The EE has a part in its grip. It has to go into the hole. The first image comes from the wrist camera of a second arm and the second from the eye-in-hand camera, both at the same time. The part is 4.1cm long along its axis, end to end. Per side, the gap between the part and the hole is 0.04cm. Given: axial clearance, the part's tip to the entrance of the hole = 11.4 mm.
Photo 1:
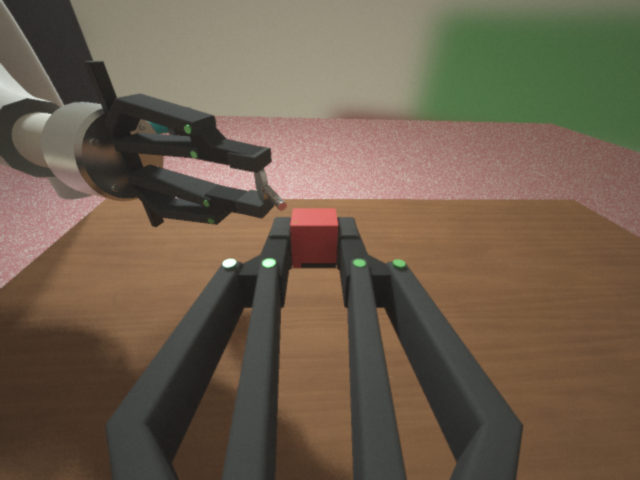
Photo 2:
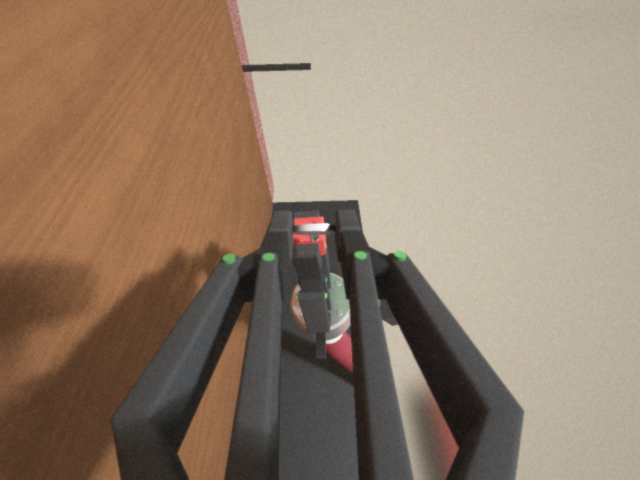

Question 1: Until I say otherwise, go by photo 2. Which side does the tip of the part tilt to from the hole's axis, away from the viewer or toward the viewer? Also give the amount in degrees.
31° away
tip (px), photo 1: (282, 206)
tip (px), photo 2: (314, 237)
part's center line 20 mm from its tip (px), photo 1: (269, 191)
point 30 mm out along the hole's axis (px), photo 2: (306, 195)
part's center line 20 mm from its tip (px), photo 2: (314, 233)
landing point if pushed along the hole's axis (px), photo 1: (280, 215)
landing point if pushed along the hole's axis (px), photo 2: (316, 247)
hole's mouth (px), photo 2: (312, 225)
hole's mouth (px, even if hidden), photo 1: (318, 220)

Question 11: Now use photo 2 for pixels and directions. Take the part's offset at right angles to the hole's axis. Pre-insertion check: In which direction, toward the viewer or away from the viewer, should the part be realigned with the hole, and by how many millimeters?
Away from the viewer, 21 mm

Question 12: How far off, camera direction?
21 mm too close to the camera.
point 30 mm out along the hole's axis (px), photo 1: (317, 198)

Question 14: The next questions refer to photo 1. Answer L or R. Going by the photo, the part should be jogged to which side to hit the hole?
R
